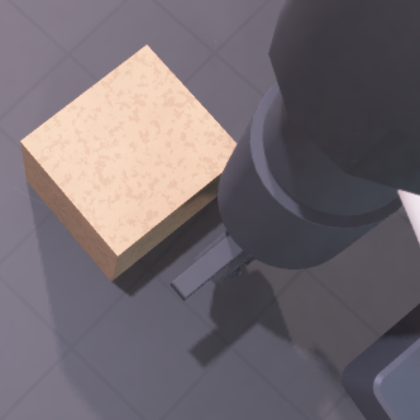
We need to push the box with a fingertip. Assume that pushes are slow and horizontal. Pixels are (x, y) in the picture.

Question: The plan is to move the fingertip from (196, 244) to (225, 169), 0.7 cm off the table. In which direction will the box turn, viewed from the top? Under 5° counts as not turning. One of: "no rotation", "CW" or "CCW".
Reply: CCW
